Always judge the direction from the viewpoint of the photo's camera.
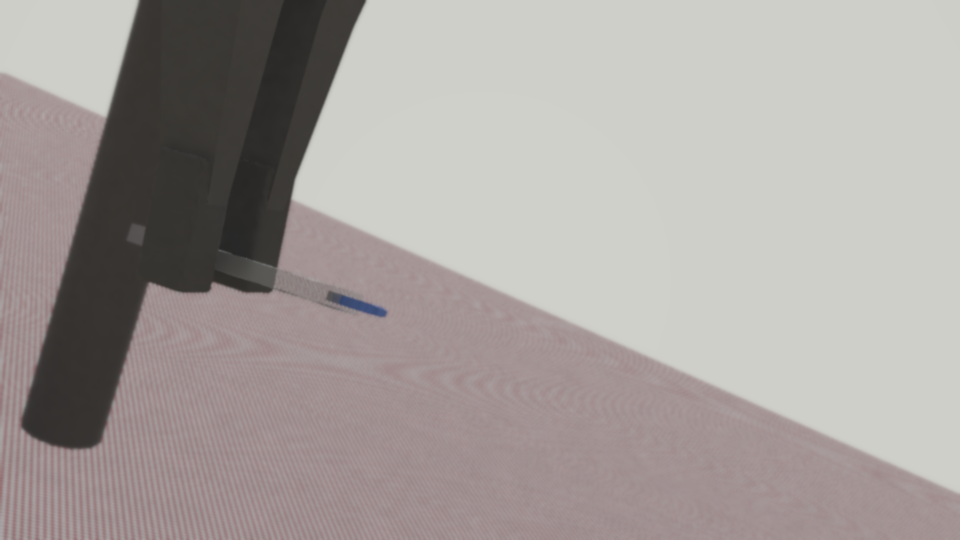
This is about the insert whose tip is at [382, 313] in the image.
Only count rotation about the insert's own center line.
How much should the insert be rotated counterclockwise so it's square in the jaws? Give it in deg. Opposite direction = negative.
10
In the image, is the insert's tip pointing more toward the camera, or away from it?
toward
